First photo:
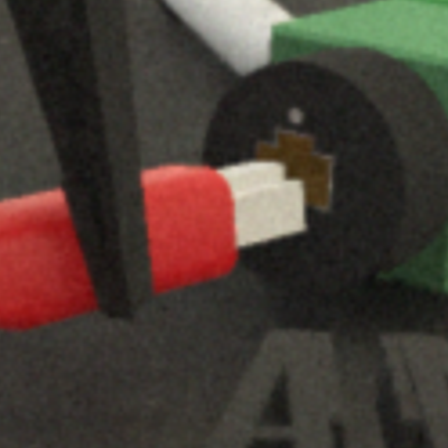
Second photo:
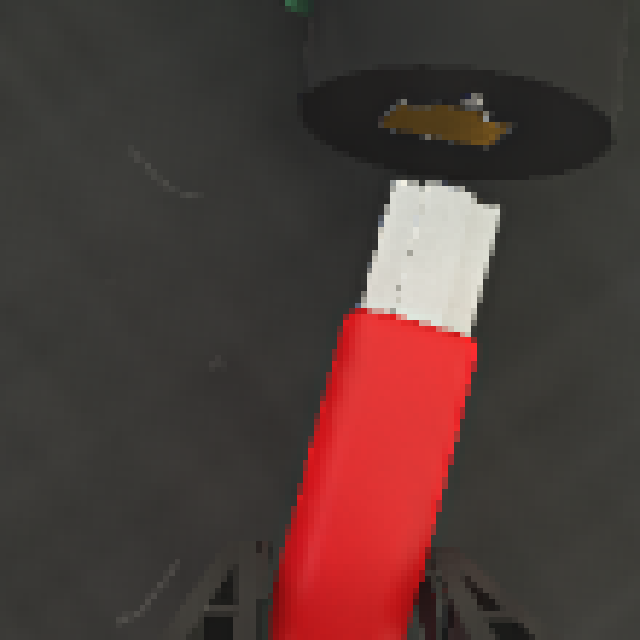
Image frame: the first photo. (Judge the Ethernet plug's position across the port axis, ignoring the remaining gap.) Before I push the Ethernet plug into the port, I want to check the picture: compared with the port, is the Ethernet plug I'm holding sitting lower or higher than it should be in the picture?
lower

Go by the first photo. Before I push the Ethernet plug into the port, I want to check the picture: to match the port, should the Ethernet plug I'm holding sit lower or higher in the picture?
higher

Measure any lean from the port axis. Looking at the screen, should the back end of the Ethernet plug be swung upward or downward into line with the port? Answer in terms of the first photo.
downward

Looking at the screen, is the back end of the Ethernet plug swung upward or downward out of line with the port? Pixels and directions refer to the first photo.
upward

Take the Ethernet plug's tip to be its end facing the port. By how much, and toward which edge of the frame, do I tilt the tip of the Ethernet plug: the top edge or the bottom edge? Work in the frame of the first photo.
4° toward the top edge

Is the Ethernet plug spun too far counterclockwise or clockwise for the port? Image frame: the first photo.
Counterclockwise

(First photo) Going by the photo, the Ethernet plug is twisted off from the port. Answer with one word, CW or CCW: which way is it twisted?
CCW

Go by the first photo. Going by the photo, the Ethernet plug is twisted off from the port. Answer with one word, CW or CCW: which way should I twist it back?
CW

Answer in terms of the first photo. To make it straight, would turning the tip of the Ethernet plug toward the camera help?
No
